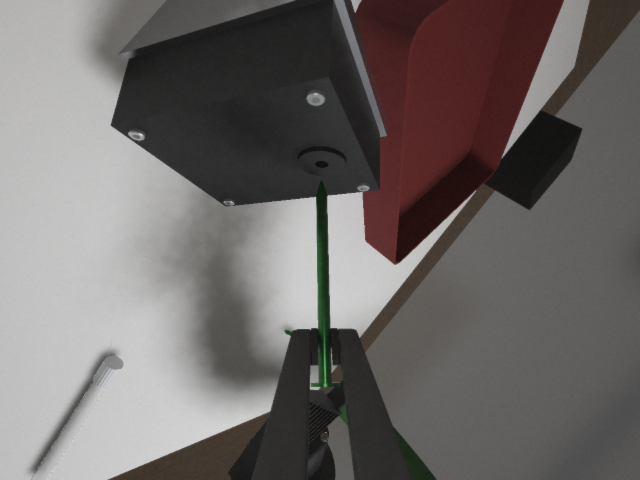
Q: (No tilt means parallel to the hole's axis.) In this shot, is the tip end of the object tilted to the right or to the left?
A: It's tilted to the left.
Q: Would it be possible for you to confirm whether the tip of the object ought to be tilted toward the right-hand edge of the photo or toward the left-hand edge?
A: It ought to be tilted toward the right-hand edge.
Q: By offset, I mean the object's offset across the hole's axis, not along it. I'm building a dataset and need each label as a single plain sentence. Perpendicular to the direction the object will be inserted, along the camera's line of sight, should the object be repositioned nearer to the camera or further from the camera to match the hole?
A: It should be repositioned nearer to the camera.
